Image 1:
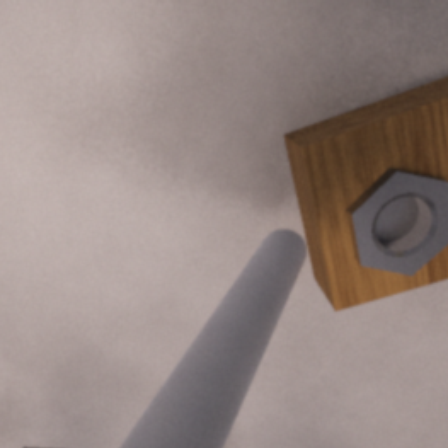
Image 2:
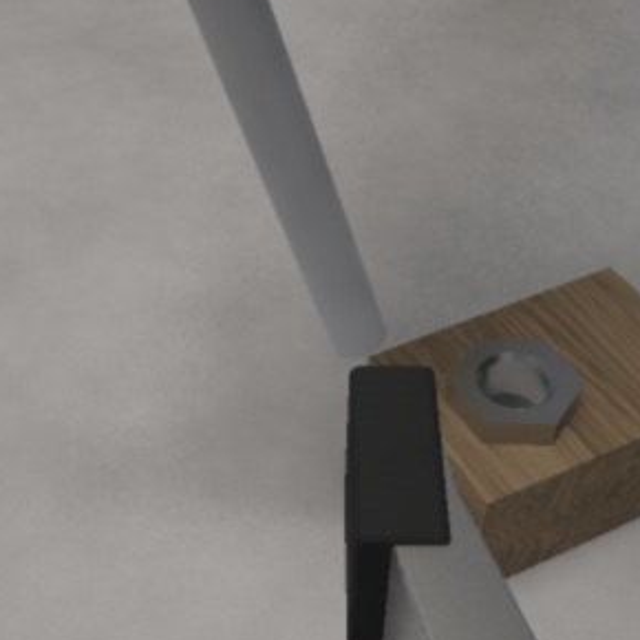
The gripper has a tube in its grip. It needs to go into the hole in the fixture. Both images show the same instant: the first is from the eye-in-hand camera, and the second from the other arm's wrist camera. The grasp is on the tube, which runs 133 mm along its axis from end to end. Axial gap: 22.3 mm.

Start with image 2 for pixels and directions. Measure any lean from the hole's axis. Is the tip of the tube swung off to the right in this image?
Yes.
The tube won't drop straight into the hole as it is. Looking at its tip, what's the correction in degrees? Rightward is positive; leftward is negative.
-16.1°
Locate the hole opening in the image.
(516, 379)
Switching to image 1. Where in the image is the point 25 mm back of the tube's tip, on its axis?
(268, 277)
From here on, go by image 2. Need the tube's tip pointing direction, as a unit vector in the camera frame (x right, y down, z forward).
[0.29, 0.61, 0.74]
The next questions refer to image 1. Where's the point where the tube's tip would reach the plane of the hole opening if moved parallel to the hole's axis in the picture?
(272, 233)
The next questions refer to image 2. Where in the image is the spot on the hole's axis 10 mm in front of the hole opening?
(521, 350)
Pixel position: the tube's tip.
(358, 337)
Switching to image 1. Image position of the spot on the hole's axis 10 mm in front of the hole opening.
(415, 233)
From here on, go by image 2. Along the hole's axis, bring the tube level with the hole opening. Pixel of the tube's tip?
(356, 405)
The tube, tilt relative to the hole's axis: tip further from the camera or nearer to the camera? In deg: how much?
further, 5.4°
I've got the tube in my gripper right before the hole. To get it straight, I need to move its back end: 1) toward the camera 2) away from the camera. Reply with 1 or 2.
2
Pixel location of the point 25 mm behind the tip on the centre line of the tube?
(327, 257)
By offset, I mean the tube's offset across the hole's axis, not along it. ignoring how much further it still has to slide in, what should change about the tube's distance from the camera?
make it farther
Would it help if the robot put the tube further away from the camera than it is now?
Yes
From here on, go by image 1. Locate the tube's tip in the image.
(283, 252)
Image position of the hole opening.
(404, 225)
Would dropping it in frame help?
No
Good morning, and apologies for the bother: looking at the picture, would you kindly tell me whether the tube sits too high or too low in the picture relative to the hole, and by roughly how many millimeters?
Too low, by 2.9 mm
